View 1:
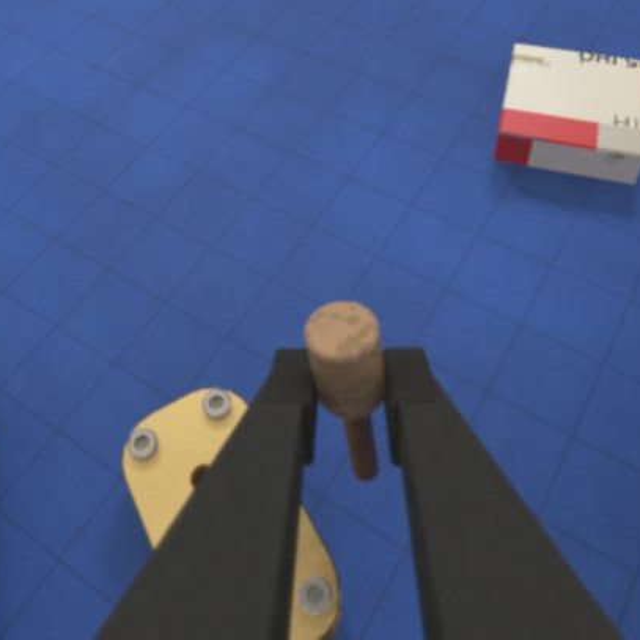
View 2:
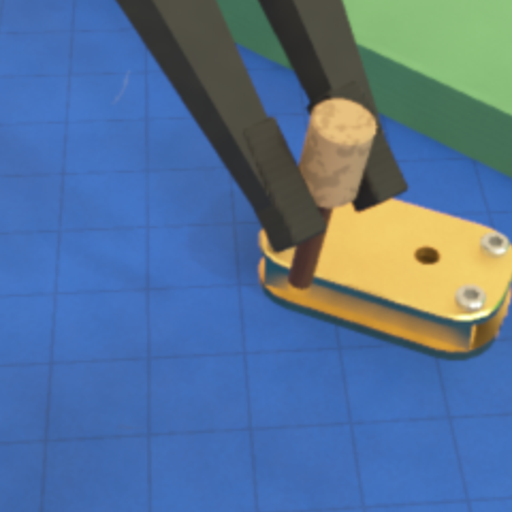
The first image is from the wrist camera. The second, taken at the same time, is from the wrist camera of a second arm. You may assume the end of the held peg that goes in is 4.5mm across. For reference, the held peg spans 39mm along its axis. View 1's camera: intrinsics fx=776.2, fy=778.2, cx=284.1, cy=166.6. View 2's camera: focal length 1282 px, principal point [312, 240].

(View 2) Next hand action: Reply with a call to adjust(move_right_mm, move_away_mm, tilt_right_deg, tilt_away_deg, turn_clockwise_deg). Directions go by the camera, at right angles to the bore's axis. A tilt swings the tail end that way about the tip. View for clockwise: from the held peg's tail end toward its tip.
adjust(22.9, 18.6, -9, 3, 0)
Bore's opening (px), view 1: [203, 477]
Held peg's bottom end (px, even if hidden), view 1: [366, 470]
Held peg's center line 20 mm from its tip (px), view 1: [354, 405]
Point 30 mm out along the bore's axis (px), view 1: [173, 408]
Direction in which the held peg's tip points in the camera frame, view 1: [0.16, 0.75, 0.64]
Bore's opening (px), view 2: [427, 255]
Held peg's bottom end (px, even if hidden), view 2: [299, 281]
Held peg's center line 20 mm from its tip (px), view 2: [320, 203]
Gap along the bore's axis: 8.8 mm
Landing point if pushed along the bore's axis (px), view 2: [298, 315]
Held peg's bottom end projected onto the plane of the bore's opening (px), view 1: [366, 488]

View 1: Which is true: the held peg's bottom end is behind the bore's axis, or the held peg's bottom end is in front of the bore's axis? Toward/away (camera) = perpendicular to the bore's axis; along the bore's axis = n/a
In front

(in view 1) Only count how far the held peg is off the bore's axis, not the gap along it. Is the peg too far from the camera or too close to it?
Too close to the camera, by 9.1 mm.
